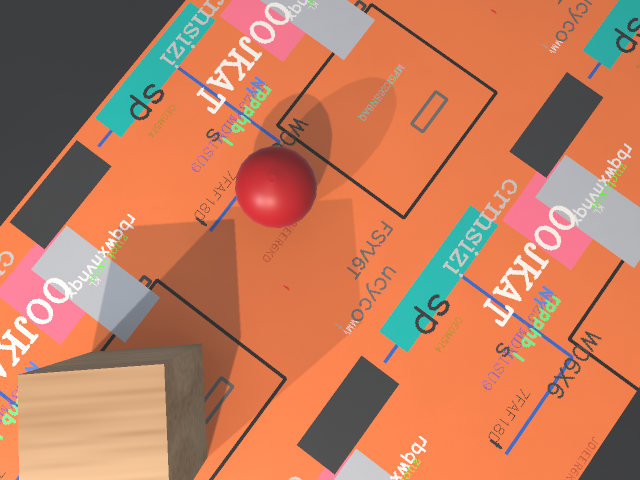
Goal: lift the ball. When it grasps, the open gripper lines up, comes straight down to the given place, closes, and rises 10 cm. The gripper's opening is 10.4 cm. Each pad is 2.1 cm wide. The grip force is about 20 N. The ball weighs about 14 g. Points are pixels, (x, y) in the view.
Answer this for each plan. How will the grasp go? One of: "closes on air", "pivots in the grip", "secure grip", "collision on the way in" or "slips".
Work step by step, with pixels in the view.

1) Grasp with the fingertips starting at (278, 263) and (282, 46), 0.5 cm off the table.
Way in: clear.
The fingers overlap it by 3.0 cm from their tips.
Width at the pads: 3.5 cm
Once gripped, the pads press on it head-on.
Weight: about 14 g
Center of mass: (276, 187), 0.1 cm horizontally from the middle of where it's gripped
The pads can hold that.
Answer: secure grip
